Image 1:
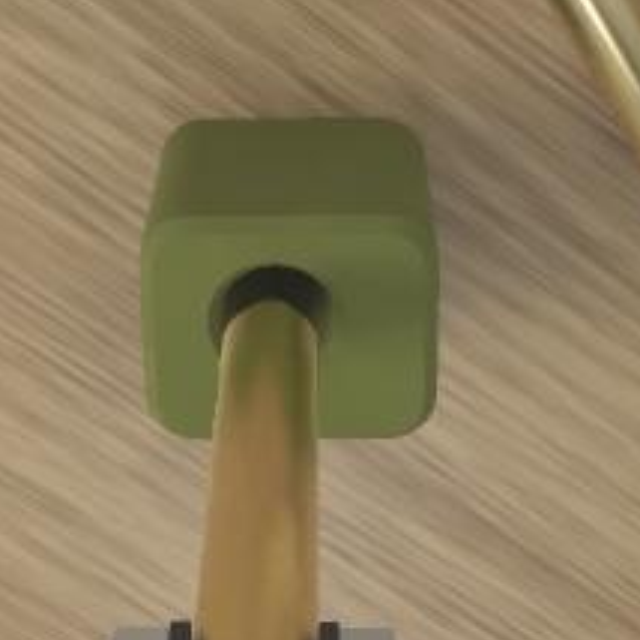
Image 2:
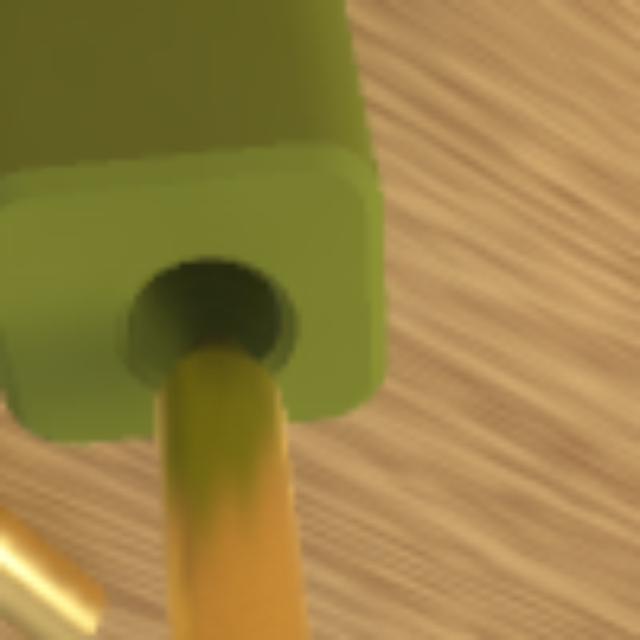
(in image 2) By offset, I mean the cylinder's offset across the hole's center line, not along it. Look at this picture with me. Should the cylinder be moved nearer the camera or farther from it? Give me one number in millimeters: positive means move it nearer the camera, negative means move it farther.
+2 mm
